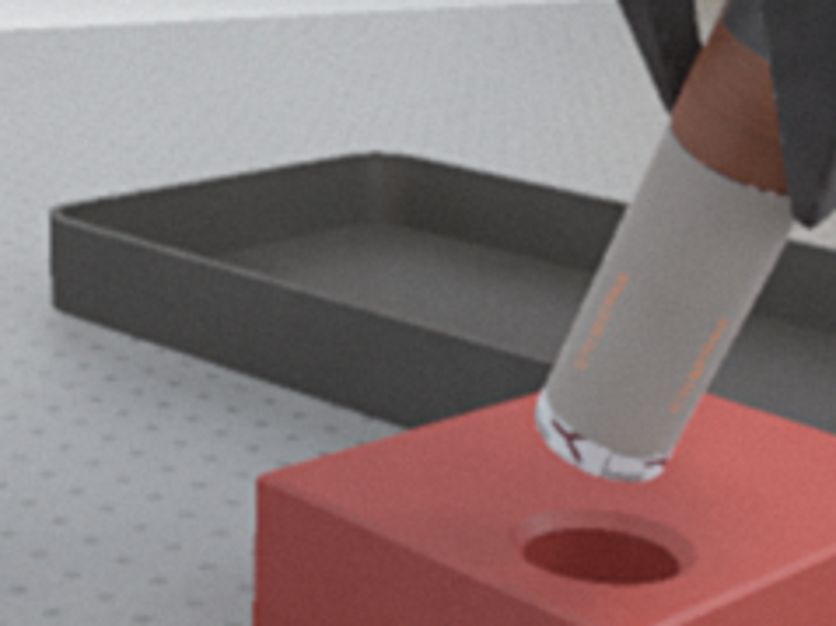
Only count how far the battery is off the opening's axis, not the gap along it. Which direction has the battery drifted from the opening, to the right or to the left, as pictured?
It has drifted to the left.

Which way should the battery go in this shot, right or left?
It should go right.

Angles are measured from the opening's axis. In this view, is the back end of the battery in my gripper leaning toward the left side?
No

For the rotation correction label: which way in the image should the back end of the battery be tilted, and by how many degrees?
Left, 17°

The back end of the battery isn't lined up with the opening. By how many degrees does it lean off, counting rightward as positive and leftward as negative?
+17°

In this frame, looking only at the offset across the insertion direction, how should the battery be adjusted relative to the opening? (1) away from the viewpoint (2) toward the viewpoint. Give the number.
2

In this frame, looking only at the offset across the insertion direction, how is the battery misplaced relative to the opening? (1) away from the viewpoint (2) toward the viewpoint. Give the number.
1

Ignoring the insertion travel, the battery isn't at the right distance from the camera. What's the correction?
Bring it closer to the camera.

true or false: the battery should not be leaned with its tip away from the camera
true

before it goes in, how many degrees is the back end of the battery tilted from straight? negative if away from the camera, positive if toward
+14°
